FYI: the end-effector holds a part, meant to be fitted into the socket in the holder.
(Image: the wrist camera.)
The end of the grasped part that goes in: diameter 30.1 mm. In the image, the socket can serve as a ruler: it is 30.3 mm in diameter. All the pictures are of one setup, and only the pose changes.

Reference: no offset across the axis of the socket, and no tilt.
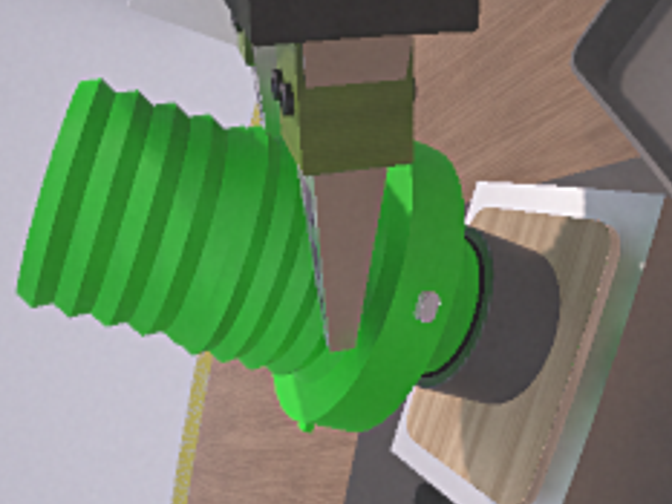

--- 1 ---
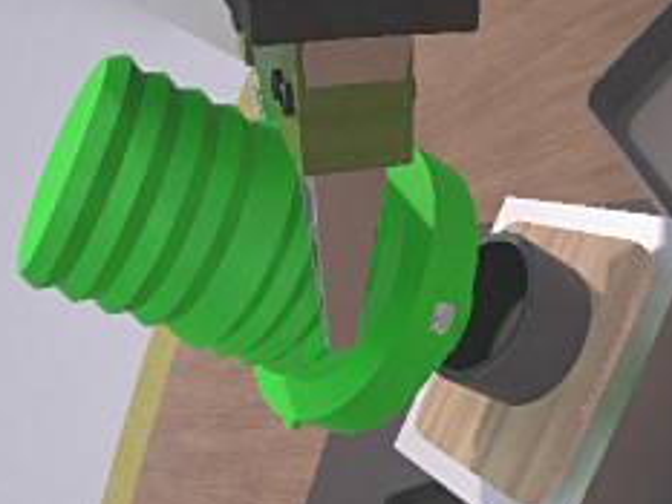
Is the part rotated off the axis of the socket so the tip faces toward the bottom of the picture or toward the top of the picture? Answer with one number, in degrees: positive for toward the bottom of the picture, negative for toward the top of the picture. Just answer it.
-2
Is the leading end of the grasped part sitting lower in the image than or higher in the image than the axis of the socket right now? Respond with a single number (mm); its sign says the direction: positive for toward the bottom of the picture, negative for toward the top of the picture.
6.2
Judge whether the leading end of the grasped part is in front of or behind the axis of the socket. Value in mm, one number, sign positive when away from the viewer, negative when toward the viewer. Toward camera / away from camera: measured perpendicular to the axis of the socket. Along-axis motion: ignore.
2.4
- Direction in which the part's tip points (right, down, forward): [0.75, 0.29, 0.60]

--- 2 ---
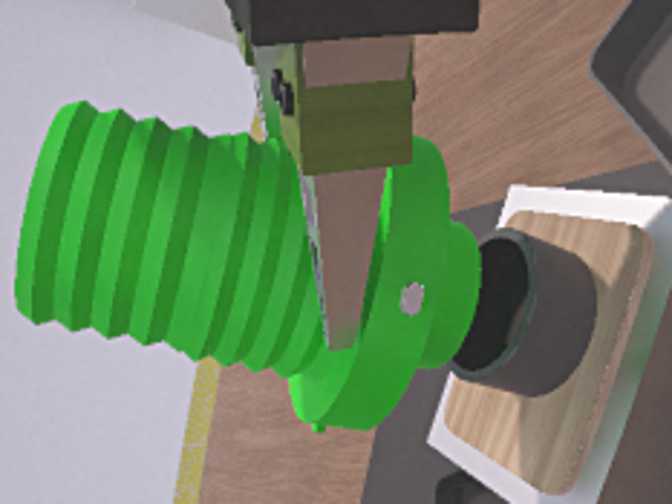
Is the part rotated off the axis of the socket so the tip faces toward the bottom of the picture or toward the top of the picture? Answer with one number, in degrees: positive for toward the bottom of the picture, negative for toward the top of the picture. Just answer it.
-4
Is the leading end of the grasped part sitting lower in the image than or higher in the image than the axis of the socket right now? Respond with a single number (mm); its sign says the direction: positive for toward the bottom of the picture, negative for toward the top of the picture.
1.2
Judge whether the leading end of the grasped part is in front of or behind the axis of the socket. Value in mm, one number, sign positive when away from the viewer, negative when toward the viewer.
-6.5
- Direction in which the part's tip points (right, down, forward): [0.91, 0.19, 0.37]

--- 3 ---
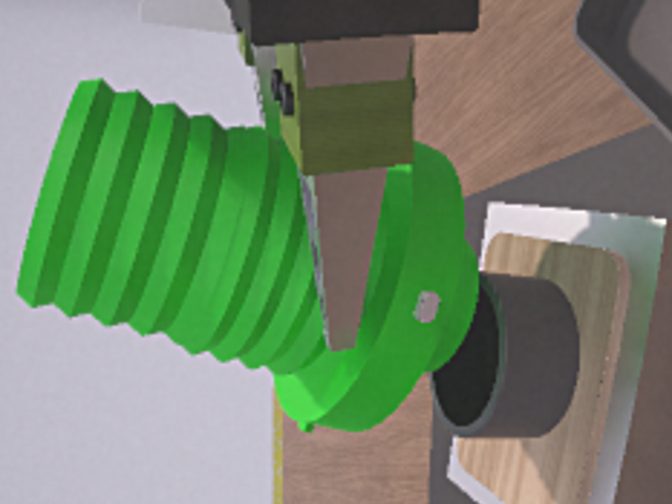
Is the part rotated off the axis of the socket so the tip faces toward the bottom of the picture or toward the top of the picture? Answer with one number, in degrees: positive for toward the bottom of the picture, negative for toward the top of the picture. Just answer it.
10
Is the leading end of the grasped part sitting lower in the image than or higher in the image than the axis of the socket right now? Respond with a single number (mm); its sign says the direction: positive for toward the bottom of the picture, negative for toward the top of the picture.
-9.7
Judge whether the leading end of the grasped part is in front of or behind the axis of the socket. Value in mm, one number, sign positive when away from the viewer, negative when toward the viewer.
0.9
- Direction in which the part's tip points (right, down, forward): [0.85, 0.24, 0.47]

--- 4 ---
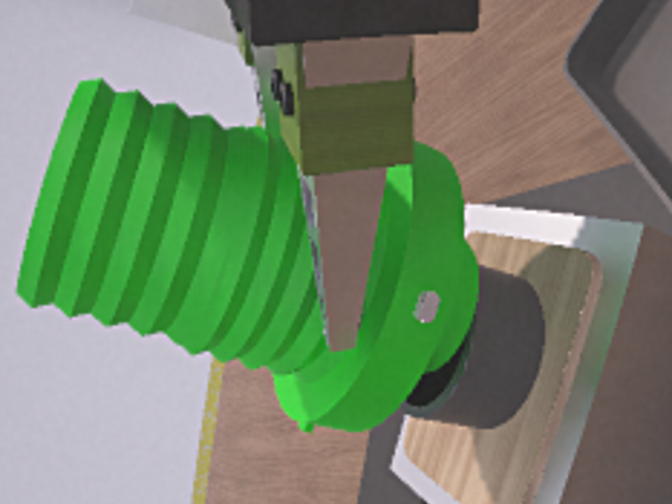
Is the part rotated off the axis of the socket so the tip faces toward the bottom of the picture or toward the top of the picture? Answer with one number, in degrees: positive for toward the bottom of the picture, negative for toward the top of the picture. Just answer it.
2
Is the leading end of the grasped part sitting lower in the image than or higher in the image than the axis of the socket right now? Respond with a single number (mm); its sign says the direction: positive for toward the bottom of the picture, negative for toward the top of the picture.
-6.8
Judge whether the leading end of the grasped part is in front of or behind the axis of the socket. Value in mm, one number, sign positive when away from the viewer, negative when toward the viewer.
-3.5
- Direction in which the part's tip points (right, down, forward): [0.85, 0.24, 0.47]

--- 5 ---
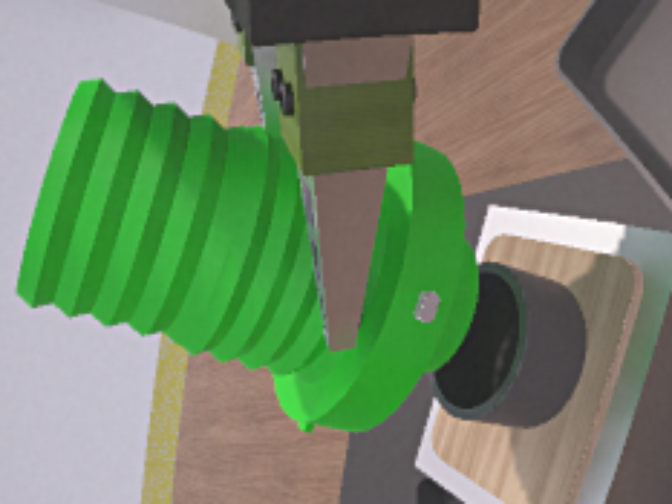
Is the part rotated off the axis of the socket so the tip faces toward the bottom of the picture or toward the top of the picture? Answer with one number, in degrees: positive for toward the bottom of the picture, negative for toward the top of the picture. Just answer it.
3
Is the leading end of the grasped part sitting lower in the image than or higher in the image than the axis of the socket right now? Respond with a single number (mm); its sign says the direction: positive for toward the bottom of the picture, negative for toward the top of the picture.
-5.4
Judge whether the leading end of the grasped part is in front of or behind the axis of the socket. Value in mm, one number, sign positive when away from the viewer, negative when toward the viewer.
-1.8
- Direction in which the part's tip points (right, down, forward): [0.85, 0.24, 0.47]

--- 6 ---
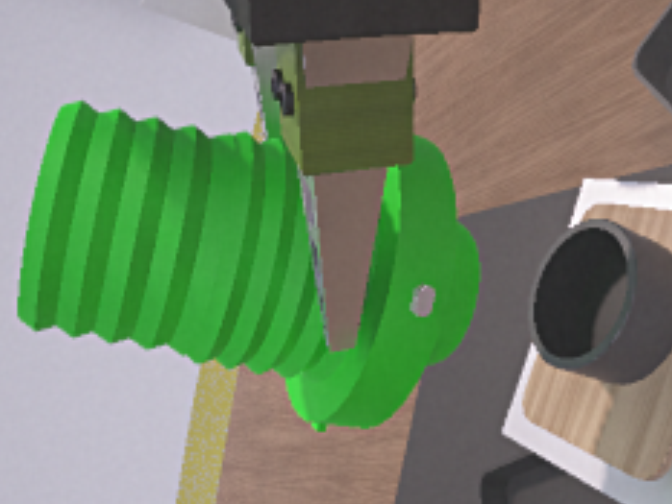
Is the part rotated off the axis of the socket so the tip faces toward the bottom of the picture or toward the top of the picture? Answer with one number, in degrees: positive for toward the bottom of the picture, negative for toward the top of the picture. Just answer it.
-5
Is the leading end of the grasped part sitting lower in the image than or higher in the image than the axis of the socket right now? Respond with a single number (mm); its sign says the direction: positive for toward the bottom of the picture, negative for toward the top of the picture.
9.7
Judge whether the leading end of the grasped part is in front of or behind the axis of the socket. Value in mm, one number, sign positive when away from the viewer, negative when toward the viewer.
3.8
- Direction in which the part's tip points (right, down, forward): [0.89, 0.16, 0.43]

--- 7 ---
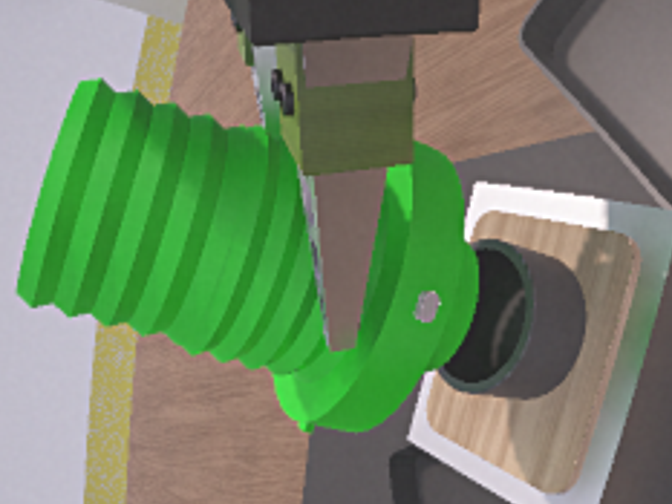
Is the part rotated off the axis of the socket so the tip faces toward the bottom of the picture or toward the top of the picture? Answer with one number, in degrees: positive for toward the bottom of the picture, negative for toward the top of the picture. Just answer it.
5
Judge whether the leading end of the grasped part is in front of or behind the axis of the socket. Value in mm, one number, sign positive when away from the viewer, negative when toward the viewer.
-3.9
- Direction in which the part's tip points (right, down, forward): [0.85, 0.24, 0.47]
